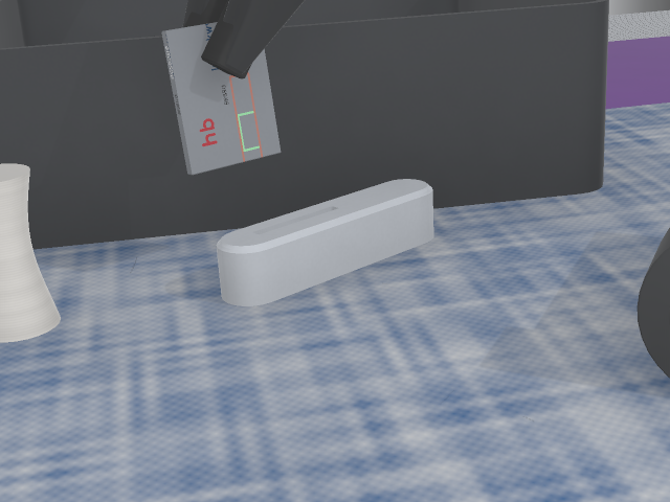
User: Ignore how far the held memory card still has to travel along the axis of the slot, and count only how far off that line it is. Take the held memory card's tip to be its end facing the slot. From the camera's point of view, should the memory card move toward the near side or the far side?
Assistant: Toward the near side.

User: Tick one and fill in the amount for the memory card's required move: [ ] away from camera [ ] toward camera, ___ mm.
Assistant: Toward camera, 2.4 mm

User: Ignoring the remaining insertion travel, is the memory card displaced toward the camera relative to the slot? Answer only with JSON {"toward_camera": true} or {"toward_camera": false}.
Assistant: {"toward_camera": false}

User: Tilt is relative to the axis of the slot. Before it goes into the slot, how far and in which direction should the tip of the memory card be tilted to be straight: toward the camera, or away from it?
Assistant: 6° away from the camera

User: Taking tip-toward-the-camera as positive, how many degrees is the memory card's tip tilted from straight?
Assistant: 6 degrees

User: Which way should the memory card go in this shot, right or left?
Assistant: It should go right.

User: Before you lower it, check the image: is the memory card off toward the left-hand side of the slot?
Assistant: Yes

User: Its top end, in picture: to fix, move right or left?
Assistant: right

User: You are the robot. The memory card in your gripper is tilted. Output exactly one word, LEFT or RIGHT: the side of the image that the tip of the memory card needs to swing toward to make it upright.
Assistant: LEFT
